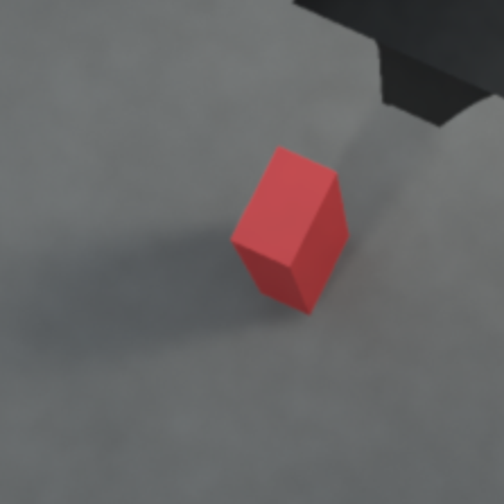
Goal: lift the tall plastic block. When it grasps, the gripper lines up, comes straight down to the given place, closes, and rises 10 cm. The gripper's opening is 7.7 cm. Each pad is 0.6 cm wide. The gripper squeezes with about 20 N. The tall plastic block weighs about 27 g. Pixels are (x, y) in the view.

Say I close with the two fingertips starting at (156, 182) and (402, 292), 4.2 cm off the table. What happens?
It's held firmly, and lifts cleanly.
